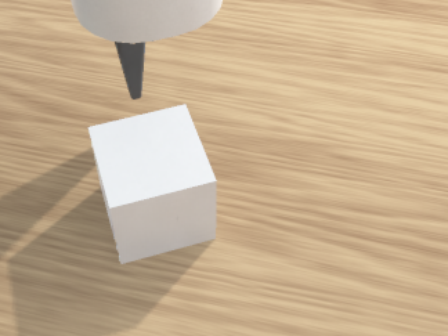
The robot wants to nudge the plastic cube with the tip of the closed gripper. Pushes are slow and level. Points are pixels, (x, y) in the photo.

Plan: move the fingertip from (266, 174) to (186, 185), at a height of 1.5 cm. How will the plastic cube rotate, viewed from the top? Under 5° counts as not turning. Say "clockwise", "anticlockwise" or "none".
none
